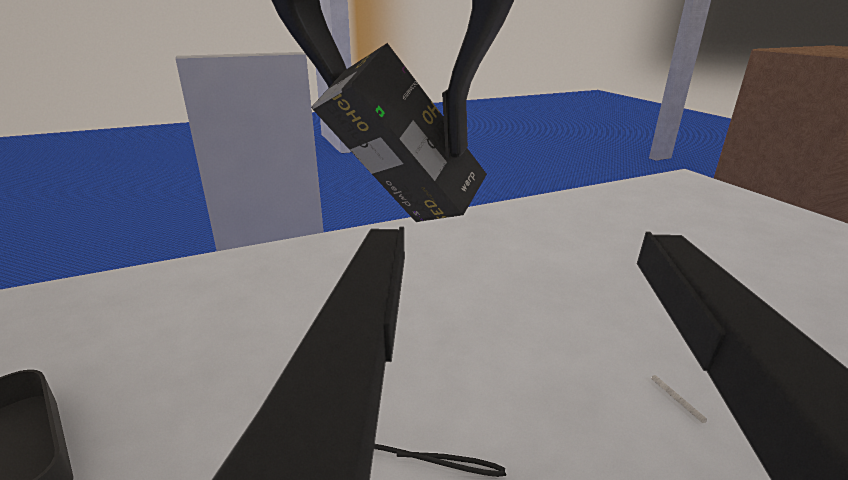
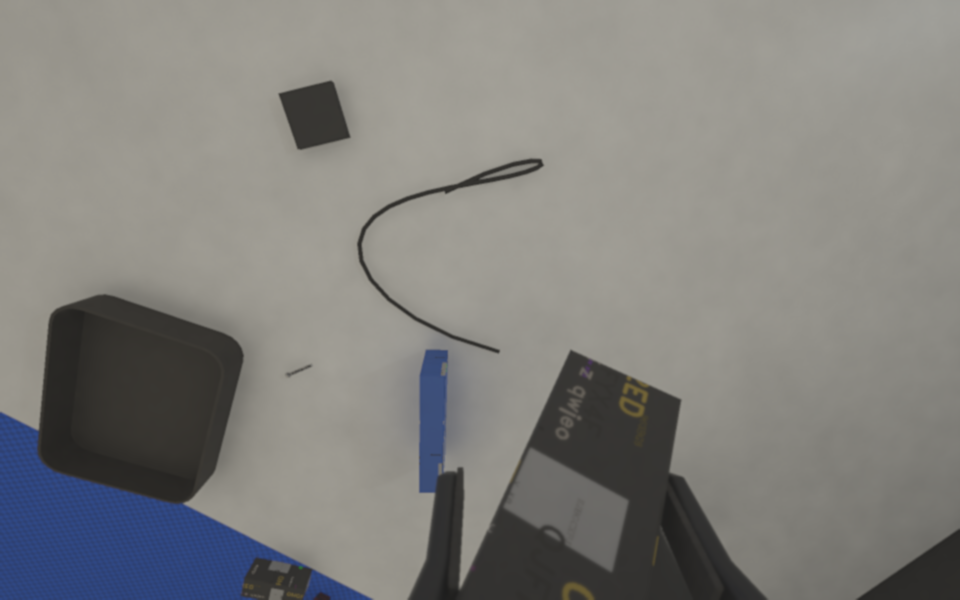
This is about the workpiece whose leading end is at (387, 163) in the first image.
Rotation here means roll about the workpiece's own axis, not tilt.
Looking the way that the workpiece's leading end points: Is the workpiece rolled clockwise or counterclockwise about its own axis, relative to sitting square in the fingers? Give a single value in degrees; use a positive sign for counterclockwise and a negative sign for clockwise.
-27.5
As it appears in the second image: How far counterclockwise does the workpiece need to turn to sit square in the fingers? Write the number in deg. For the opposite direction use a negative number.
27.5
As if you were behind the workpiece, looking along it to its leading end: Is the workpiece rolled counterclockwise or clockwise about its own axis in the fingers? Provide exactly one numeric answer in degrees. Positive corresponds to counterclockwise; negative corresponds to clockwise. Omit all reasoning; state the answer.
-27.5
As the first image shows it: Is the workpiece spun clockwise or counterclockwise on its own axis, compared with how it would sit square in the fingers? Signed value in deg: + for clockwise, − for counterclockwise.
-27.5
